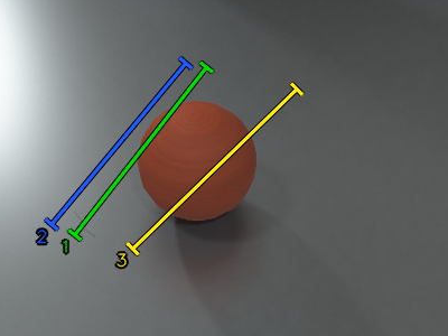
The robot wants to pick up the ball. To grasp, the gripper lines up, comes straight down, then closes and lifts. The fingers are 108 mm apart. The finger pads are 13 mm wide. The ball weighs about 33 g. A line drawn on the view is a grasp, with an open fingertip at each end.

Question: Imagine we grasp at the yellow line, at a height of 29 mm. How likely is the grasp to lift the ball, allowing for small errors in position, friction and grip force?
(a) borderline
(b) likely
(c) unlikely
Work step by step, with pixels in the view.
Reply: Open fingertips: (132, 248) and (296, 89)
Way in: clear.
The fingers overlap it by 17 mm from their tips.
Width at the pads: 42 mm
Once gripped, the pads press on it about 20° from head-on.
Weight: about 33 g
Center of mass: (197, 160), 12 mm horizontally from the middle of where it's gripped
The pads can hold that.
Answer: b
